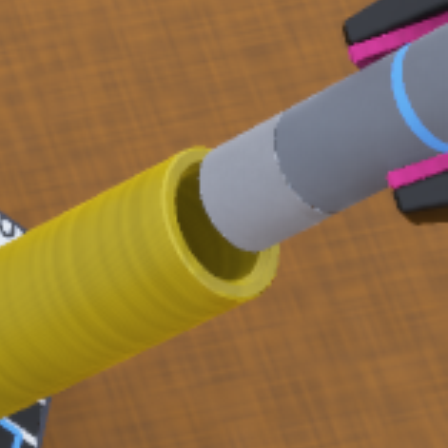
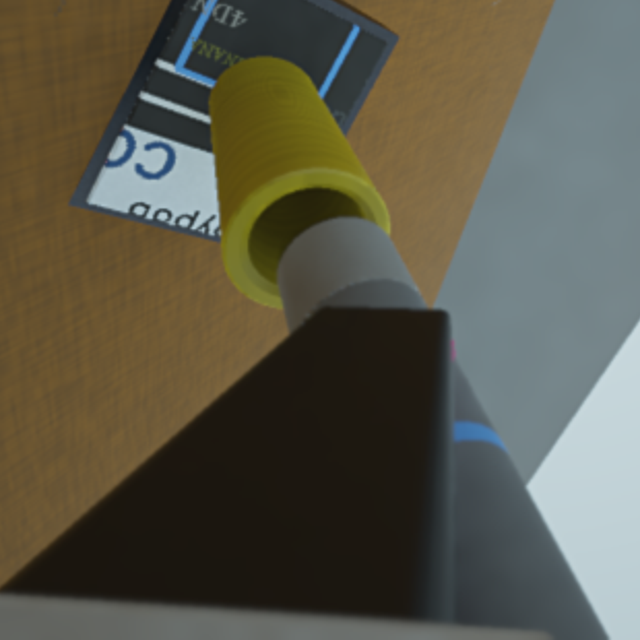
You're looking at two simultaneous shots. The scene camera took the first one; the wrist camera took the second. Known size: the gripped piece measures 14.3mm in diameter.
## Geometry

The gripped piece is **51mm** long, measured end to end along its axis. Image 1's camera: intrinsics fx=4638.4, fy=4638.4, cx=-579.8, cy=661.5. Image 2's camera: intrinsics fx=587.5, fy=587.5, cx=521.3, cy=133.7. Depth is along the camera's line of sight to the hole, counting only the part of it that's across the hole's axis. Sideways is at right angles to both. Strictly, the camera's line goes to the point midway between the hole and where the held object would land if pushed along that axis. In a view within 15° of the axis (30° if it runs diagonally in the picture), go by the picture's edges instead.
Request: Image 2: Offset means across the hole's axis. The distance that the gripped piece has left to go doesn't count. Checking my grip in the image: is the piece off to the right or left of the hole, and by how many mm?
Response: Right, 2.0 mm

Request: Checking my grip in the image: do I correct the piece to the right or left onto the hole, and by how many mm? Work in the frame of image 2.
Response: Left, 2.0 mm

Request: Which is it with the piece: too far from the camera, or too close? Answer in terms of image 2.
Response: Too far from the camera, 1.4 mm.
